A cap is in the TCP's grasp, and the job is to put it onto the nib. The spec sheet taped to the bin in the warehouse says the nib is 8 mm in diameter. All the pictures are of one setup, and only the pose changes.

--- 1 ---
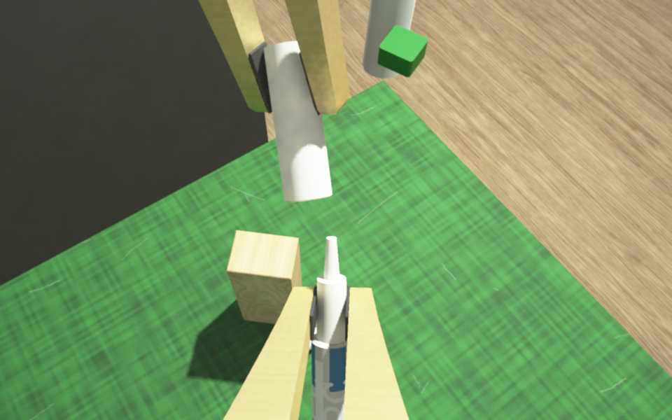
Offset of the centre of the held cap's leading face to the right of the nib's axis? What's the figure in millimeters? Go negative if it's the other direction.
-5.6

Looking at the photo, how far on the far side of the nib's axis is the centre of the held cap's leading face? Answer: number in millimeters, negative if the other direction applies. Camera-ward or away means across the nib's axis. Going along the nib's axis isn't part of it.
2.0

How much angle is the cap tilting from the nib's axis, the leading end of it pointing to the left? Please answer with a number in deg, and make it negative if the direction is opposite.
-7

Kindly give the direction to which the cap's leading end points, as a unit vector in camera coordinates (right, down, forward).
[0.12, 0.98, 0.12]

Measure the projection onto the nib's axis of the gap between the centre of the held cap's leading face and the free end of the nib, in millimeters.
9.6 mm

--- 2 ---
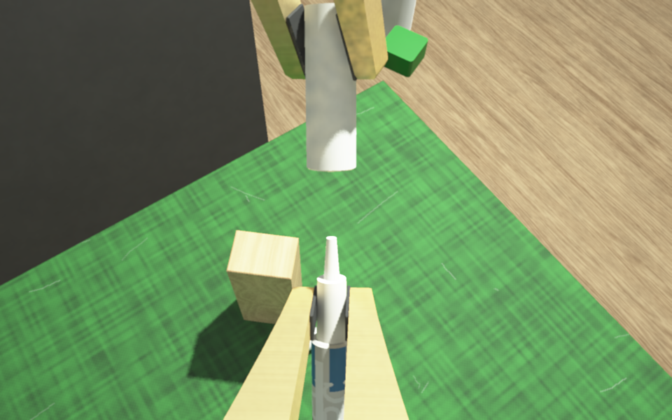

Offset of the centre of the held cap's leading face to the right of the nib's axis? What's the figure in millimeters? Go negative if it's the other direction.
0.0

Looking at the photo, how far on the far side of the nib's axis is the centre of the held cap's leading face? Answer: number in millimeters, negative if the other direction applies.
0.0

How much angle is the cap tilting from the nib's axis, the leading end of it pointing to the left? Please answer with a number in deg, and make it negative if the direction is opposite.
0

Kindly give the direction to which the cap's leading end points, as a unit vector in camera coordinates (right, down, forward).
[0.00, 0.97, 0.23]

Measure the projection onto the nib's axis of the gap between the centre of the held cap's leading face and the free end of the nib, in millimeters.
17.5 mm

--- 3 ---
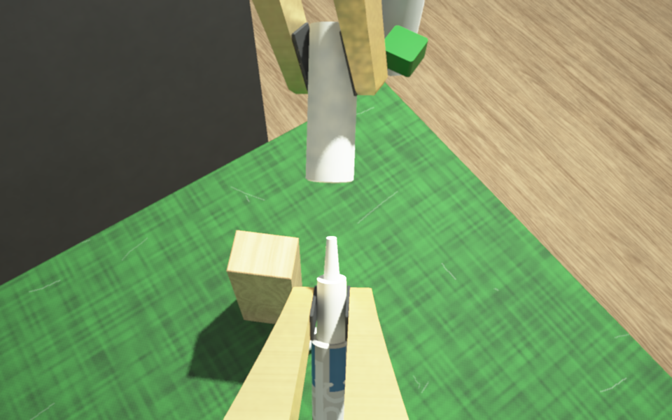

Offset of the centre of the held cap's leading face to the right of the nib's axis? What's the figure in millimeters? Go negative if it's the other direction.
-0.4

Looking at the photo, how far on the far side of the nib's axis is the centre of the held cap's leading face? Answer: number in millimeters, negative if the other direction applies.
3.4

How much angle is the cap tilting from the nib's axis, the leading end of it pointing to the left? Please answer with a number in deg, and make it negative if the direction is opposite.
2

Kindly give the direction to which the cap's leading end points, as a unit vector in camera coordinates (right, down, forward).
[-0.04, 0.98, 0.17]

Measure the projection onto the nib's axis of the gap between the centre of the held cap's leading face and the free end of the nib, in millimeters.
13.9 mm

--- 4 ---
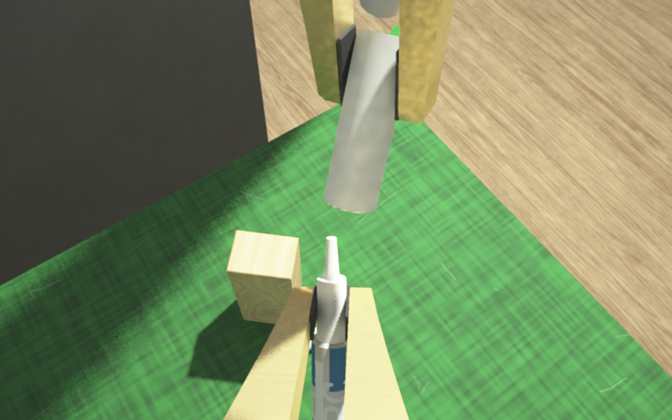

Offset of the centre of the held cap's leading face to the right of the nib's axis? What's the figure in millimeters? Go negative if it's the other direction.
4.2

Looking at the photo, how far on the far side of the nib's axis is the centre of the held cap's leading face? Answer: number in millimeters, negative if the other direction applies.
-12.2

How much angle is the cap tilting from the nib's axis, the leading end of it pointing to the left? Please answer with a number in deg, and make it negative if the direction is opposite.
11

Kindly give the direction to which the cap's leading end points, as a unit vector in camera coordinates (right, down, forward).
[-0.20, 0.94, 0.29]

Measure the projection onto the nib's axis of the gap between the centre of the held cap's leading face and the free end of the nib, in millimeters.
11.2 mm

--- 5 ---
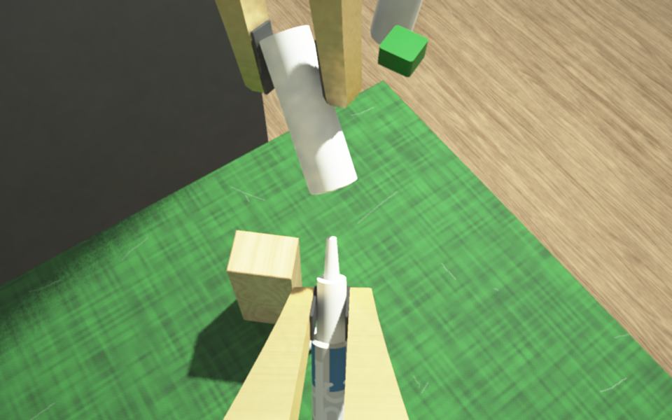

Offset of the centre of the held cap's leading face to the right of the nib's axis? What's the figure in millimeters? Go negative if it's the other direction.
0.6

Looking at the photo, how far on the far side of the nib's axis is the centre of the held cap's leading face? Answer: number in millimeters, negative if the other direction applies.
-1.6

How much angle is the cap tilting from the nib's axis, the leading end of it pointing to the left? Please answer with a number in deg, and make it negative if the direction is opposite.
-18

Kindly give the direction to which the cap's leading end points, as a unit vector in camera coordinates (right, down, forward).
[0.31, 0.93, 0.19]

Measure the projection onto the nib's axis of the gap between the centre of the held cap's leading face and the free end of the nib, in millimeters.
13.2 mm

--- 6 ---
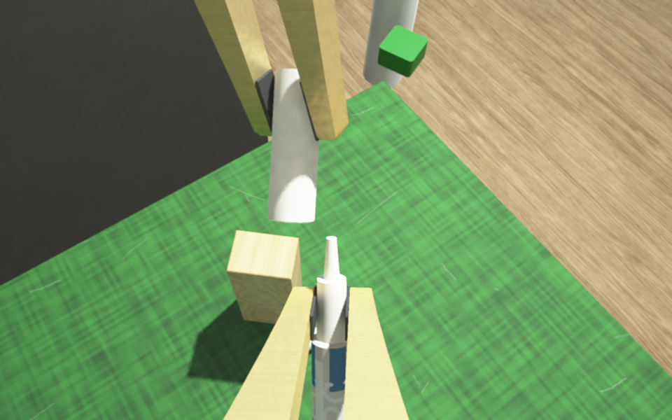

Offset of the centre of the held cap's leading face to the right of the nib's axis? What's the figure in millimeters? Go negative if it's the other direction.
-10.0

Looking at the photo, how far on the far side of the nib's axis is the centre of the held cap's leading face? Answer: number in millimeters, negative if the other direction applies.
4.8

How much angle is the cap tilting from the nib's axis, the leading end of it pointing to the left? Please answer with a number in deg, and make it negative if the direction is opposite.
4

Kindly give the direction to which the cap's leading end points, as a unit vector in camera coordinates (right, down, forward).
[-0.06, 0.99, 0.10]

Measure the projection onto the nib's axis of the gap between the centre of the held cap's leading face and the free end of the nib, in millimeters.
3.5 mm

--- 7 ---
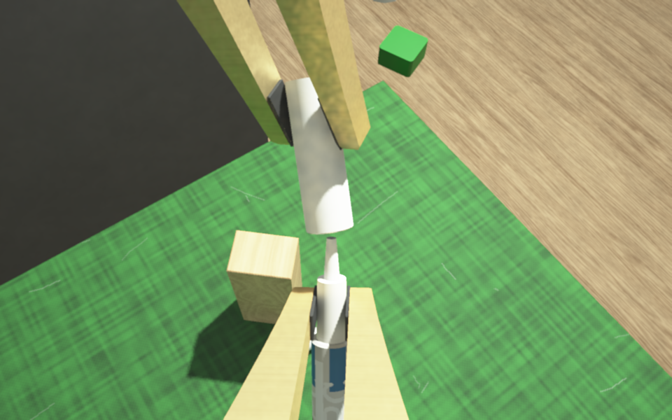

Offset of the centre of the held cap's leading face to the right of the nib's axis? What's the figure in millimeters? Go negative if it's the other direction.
-0.4

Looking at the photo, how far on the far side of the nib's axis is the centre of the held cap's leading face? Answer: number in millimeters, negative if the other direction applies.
1.6

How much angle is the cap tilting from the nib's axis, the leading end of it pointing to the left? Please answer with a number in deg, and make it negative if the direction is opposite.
-8

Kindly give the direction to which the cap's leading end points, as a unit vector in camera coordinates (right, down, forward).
[0.13, 0.98, 0.15]

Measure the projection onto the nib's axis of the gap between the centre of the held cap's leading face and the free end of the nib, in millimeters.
1.8 mm

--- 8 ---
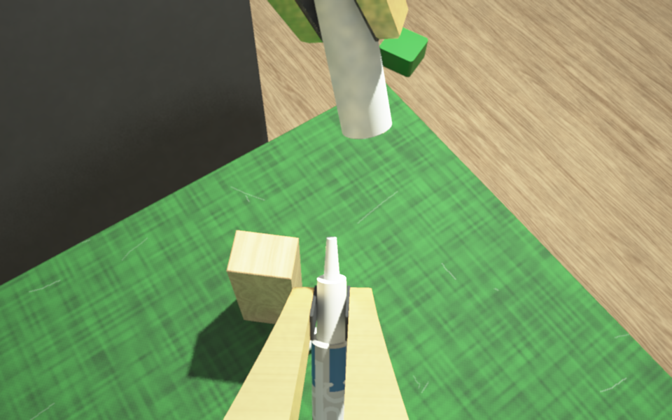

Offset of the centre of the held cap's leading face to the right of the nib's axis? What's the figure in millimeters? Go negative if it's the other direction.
8.4

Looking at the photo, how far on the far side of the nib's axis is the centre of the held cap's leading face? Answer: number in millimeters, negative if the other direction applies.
-0.3

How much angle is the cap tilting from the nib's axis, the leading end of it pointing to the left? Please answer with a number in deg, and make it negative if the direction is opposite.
-11

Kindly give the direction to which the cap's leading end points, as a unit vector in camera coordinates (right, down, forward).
[0.20, 0.84, 0.51]

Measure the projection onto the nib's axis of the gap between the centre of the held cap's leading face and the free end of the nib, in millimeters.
26.9 mm
